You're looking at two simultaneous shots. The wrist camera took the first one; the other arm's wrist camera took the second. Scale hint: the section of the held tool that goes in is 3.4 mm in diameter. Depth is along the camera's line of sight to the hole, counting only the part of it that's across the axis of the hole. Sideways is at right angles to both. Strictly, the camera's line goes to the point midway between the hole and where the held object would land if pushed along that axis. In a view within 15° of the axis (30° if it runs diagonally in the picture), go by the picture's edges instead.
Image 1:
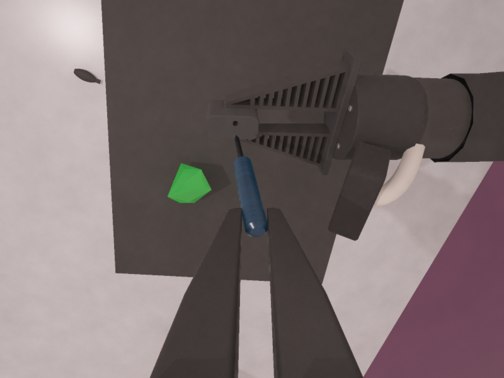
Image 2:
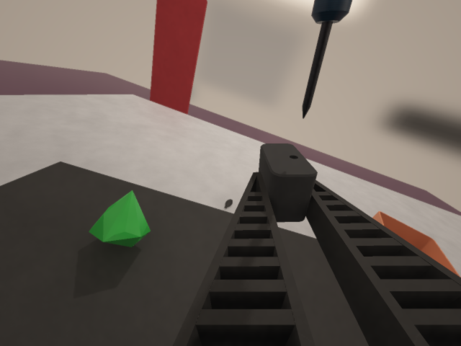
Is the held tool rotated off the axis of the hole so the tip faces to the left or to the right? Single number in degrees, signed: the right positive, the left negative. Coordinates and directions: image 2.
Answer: -3
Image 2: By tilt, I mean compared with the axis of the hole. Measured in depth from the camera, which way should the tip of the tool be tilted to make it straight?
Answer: Toward the camera
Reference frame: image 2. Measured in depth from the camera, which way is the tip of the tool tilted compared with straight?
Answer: Away from the camera
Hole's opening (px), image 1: [235, 123]
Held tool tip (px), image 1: [236, 135]
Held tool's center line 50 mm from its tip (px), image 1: [246, 179]
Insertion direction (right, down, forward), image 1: [-0.08, -0.66, 0.75]
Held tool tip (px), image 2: [303, 118]
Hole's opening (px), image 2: [293, 157]
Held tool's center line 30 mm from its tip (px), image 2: [325, 31]
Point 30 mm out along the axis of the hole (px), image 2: [306, 90]
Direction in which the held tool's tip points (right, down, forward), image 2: [-0.01, 0.83, 0.56]
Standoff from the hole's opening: 18.7 mm
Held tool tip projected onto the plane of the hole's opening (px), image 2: [295, 156]
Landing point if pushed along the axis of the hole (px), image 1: [235, 122]
